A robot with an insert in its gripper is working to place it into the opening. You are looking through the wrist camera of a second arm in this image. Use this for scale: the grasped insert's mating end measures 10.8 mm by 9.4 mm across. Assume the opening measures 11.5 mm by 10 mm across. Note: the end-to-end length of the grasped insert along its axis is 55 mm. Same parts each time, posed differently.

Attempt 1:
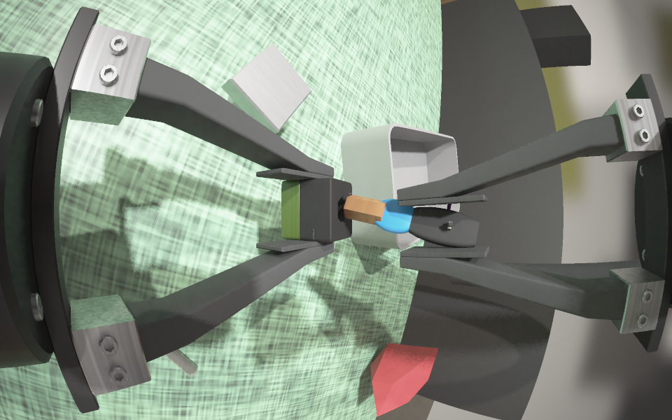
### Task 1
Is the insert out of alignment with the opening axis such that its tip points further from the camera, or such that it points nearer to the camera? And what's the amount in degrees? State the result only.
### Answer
Nearer, 0.4°

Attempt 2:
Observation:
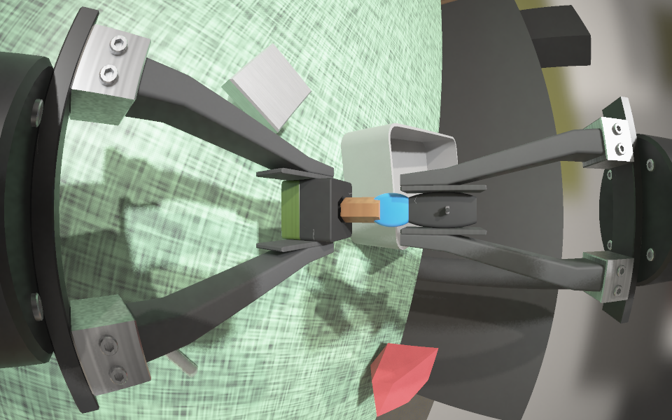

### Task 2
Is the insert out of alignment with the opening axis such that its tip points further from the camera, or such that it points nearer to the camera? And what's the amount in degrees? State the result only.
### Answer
0.0°

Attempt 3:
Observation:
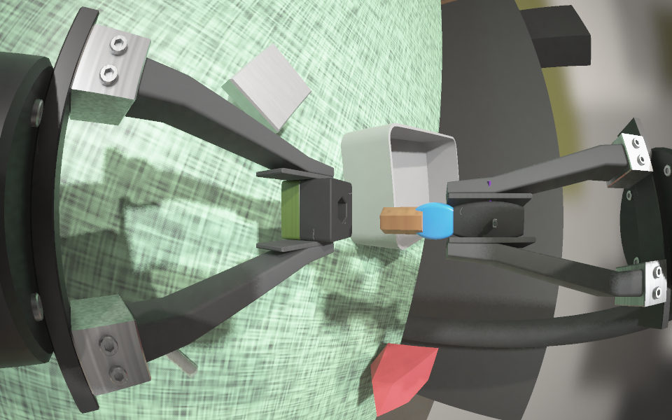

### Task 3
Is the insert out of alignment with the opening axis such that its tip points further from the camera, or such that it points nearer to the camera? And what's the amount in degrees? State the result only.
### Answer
Further, 4.8°

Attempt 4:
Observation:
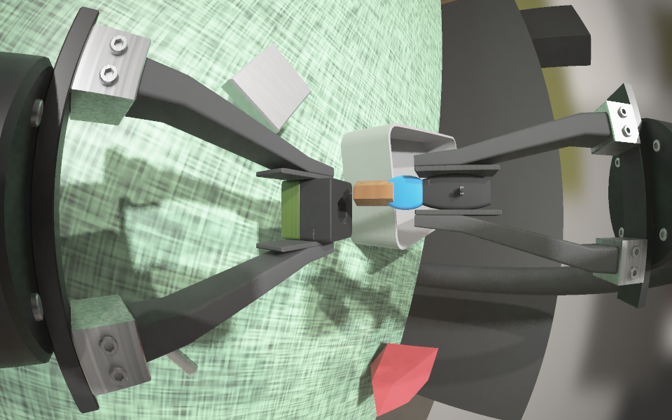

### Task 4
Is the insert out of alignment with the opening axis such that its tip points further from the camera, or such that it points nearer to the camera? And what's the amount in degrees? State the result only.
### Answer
0.0°

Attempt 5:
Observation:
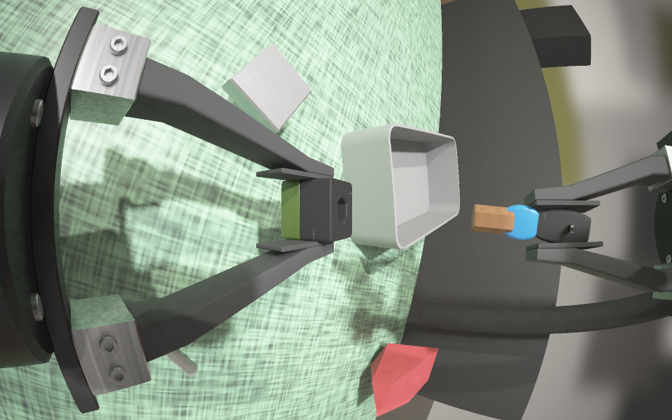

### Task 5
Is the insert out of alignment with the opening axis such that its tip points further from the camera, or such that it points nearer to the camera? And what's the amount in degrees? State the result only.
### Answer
Nearer, 0.3°

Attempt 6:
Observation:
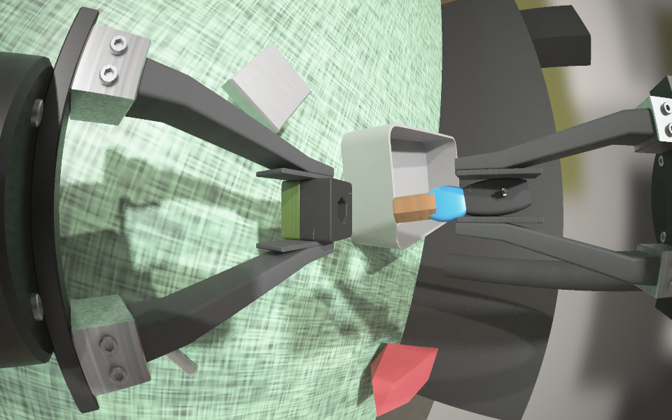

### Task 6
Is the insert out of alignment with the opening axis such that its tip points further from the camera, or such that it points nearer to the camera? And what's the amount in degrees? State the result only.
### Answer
Nearer, 1.5°

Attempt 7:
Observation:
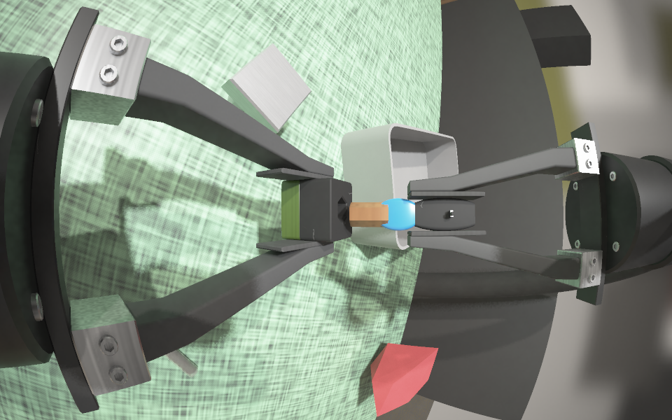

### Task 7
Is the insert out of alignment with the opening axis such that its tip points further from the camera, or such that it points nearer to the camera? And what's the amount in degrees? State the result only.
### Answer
Nearer, 12.8°

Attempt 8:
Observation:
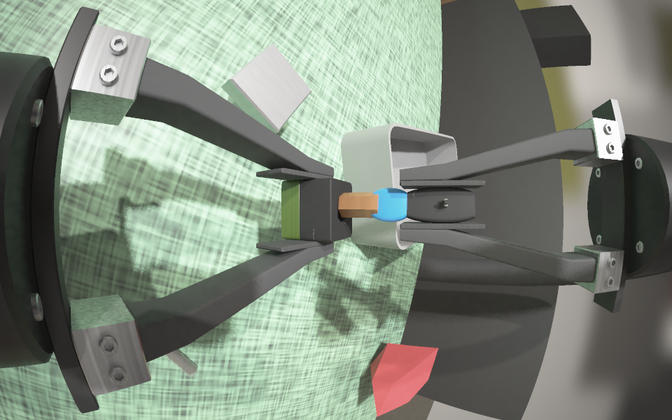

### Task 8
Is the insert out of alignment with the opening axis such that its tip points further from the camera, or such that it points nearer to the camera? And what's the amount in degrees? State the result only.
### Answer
Nearer, 2.1°
